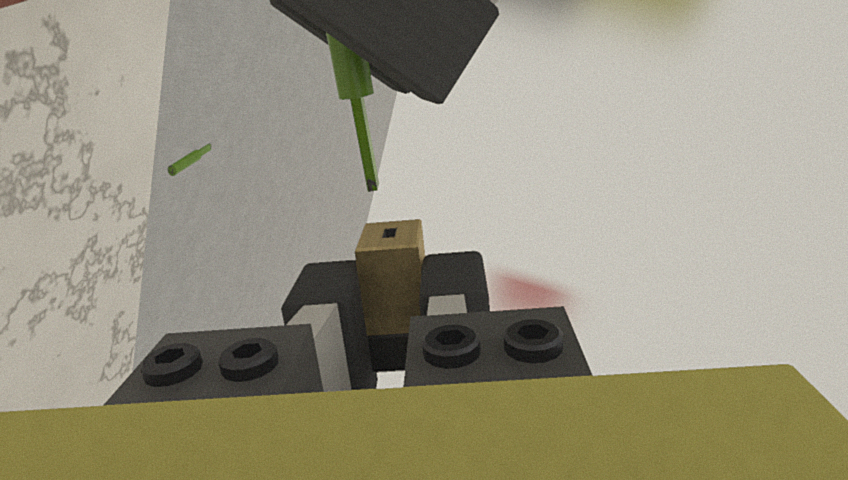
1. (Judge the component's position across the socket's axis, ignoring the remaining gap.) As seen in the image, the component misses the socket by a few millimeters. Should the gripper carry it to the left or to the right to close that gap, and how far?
To the right, 1.7 mm
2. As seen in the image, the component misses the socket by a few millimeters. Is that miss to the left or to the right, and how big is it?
To the left, 1.7 mm
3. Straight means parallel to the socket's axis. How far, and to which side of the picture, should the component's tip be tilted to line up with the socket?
2.9° to the left
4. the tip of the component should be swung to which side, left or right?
left
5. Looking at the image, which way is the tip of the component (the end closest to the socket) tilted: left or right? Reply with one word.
right
